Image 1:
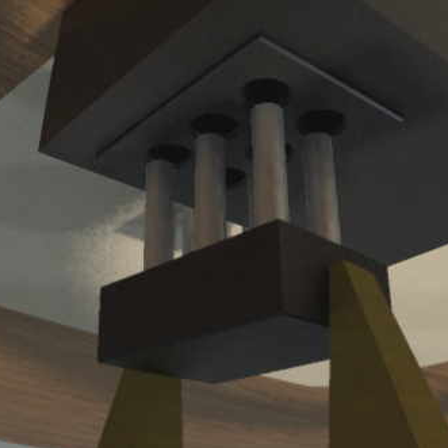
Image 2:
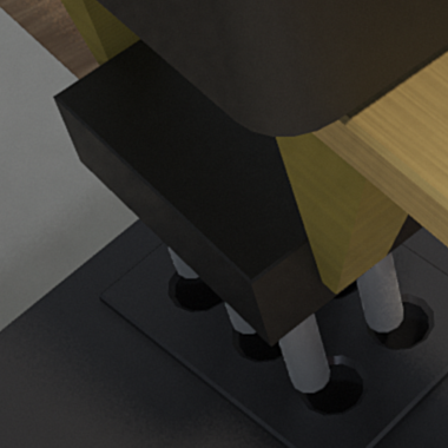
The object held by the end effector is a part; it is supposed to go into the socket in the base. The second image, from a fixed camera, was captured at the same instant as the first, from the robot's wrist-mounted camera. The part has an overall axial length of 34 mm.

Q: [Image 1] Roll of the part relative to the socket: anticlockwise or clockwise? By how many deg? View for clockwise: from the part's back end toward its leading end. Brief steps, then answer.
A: Across its leading end, its midline runs from (180, 180) to (300, 122)
Matched to the socket, that would run from (186, 183) to (294, 119)
So it's rolled about 6° clockwise
Answer: Clockwise, 6 degrees
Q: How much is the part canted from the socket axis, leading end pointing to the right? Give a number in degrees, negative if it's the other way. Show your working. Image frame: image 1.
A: Leading end at (236, 153)
30 mm back along its center line: (241, 332)
If it were straight, that would be at (235, 330)
The difference has a component of 5.9 px to the right
At about 6.81 px/mm, that's 5.9 / 6.81 = 0.9 mm
Its back end leans asin(0.9 / 30) = 2° that way, so its leading end points to the left
Answer: -2
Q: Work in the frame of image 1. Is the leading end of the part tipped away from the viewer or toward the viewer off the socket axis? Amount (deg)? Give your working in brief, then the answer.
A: Leading end at (236, 153)
30 mm back along its center line: (241, 332)
If it were straight, that would be at (235, 330)
The difference has a component of 1.3 px away from the viewer
At about 1.89 px/mm, that's 1.3 / 1.89 = 0.7 mm
Its back end leans asin(0.7 / 30) = 1° that way, so its leading end points toward the viewer
Answer: Toward, 1 degree
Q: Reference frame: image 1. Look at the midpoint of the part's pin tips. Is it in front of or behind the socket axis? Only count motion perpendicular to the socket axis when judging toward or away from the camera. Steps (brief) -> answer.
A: Image 1: leading end at (236, 153), socket at (243, 141)
Image 2: leading end at (287, 289), socket at (299, 302)
Let g be the gap along the axis, d the offset away from image 1's camera, and s the offset to the right in image 1
s ≈ -1.1 mm
In image 1 it looks 2.0 mm out along the axis: 0.85 g + 0.52 d = 2.0
In image 2 it looks -1.1 mm across the axis (right is positive): -0.96 d - 0.27 s = -1.1
Solving: g = 1.5 mm, d = 1.5 mm
Answer: Behind
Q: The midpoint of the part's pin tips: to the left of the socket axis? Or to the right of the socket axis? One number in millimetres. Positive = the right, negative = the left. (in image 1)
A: -1.1
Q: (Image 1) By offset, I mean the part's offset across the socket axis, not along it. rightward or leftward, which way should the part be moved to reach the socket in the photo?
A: rightward
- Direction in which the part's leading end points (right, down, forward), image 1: [-0.03, -0.90, 0.44]
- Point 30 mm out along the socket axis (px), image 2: (264, 150)
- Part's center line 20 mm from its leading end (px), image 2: (259, 194)
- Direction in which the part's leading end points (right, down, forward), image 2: [0.05, 0.64, 0.76]
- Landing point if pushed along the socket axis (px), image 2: (289, 295)
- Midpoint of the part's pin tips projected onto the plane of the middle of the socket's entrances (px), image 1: (236, 145)
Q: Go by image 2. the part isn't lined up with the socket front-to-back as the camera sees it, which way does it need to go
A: forward, toward the camera
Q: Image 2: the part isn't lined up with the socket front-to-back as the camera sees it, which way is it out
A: back, away from the camera
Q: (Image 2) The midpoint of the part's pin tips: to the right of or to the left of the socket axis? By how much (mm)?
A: Left, 1.1 mm
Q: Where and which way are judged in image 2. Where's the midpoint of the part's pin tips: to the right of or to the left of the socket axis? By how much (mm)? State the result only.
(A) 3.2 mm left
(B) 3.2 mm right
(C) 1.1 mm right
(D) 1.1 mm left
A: D
